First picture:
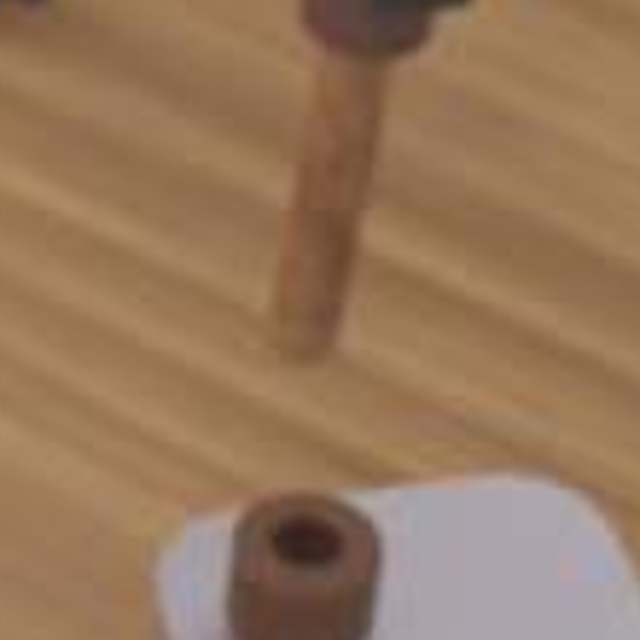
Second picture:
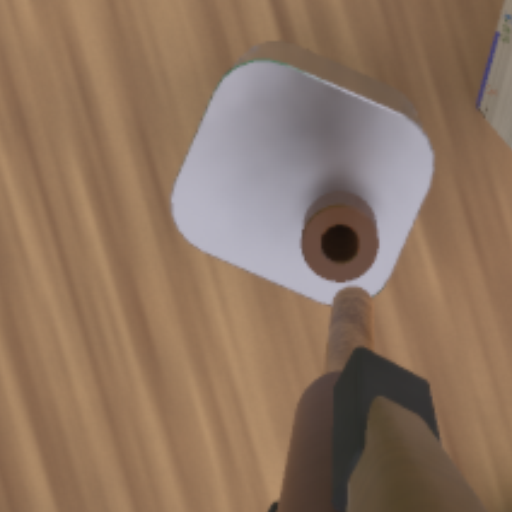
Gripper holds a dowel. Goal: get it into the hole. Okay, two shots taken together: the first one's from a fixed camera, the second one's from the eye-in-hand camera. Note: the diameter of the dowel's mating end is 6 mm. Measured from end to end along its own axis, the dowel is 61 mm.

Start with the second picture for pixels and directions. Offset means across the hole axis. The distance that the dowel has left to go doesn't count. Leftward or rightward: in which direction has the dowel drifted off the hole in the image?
Rightward
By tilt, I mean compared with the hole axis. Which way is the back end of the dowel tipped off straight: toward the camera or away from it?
The back end is tipped toward the camera.
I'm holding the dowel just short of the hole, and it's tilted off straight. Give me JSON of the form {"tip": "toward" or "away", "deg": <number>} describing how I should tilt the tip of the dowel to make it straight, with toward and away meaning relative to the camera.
{"tip": "toward", "deg": 3.0}
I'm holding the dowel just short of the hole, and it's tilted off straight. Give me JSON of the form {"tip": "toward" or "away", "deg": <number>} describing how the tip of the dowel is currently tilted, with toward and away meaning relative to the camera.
{"tip": "away", "deg": 3.0}
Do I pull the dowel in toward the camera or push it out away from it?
Pull it in toward the camera, 1.7 mm.
